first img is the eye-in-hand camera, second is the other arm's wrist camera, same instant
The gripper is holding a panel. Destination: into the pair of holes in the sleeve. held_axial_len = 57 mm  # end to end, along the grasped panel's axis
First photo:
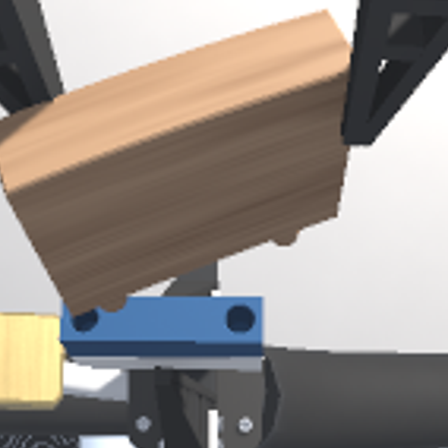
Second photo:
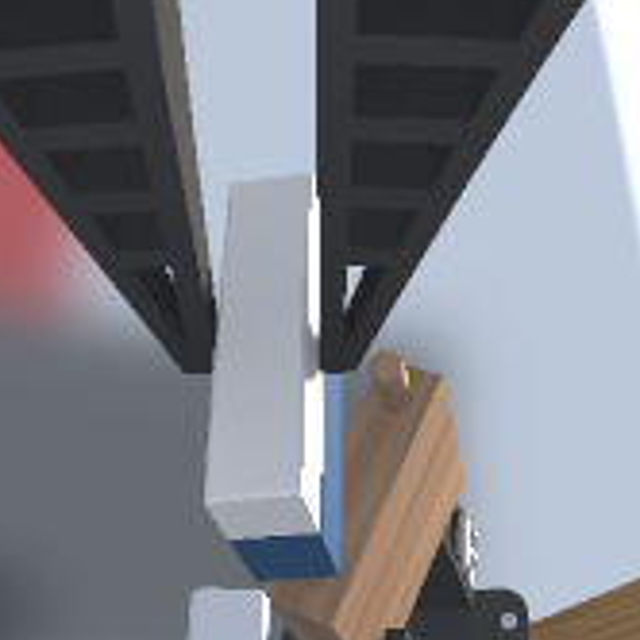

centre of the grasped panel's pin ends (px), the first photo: (198, 265)
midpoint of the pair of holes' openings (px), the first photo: (160, 318)
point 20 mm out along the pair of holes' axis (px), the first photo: (150, 286)
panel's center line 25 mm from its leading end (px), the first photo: (189, 203)
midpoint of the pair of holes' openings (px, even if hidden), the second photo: (301, 419)
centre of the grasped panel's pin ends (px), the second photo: (343, 450)
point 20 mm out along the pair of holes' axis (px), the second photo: (327, 484)
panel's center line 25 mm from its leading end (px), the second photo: (370, 513)
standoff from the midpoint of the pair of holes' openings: 28.3 mm
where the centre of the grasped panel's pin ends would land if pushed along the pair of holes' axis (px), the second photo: (311, 355)
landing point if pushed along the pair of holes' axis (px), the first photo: (206, 313)
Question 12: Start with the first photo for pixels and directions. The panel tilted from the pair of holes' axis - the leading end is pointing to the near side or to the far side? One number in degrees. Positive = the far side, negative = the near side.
-2
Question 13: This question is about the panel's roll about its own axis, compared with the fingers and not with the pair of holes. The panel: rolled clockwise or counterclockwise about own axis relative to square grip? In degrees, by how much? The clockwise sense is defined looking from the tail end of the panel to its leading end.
23° counterclockwise
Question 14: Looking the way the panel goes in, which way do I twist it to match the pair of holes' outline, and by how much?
Clockwise, 23°
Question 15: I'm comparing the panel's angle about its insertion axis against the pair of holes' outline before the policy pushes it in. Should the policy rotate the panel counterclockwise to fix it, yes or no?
No.
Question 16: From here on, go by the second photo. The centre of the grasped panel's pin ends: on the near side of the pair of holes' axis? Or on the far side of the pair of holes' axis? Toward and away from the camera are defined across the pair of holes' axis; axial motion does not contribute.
far side
